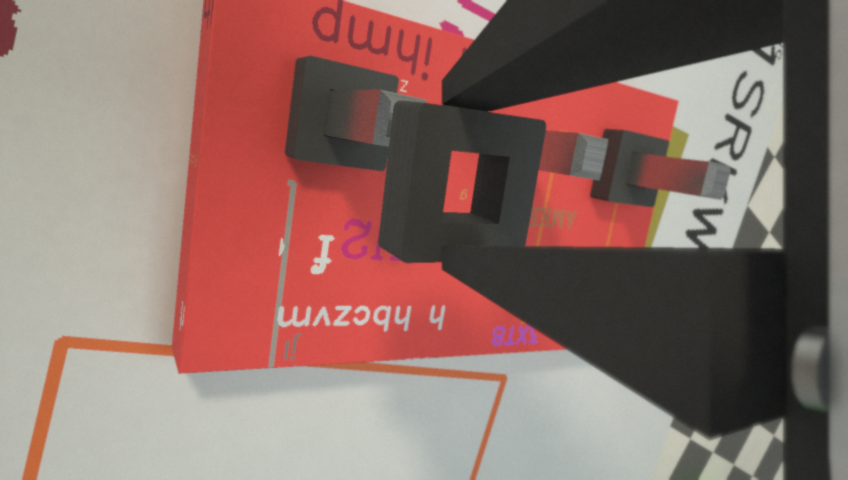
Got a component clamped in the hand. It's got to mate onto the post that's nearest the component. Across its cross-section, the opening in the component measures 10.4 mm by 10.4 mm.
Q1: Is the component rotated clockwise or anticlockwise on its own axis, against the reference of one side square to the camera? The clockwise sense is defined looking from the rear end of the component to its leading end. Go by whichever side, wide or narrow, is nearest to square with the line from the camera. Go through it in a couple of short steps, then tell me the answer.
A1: Across its leading end, its midline runs from (438, 247) to (458, 108)
Square to the camera, that would run from (426, 246) to (469, 111)
So it's rolled about 12° anticlockwise
Final answer: Anticlockwise
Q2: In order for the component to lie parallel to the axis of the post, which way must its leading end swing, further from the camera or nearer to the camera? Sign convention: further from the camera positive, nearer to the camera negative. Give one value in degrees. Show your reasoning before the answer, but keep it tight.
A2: Leading end at (447, 180)
10 mm back along its center line: (483, 191)
If it were straight, that would be at (484, 189)
The difference has a component of 0.0 px nearer to the camera
At about 5.6 px/mm, that's 0.0 / 5.6 = 0.0 mm
Its rear end leans asin(0.0 / 10) = 0° that way
Final answer: 0
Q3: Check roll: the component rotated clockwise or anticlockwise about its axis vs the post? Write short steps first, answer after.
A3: Across its leading end, its midline runs from (438, 247) to (458, 108)
Matched to the post, that would run from (435, 247) to (461, 109)
So it's rolled about 3° anticlockwise
Final answer: Anticlockwise
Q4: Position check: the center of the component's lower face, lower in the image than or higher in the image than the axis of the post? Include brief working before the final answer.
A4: Leading end at (447, 180), post at (404, 121)
Gap along the axis ≈ 17.7 mm
Pushed straight on, it lands at (398, 167)
Its miss has a component of 46.0 px toward the bottom of the picture
Scale that way ≈ 5.47 px/mm
Offset = 46.0 / 5.47 = 8.4 mm
Final answer: Lower
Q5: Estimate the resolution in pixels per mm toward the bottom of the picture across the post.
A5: 5.5
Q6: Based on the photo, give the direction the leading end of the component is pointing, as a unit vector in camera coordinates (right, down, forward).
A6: [-0.48, -0.26, 0.84]
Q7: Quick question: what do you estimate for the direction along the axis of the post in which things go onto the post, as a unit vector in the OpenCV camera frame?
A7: [-0.49, -0.22, 0.84]
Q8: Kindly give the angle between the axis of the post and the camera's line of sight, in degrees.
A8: 27°
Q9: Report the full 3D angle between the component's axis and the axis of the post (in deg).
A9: 2°
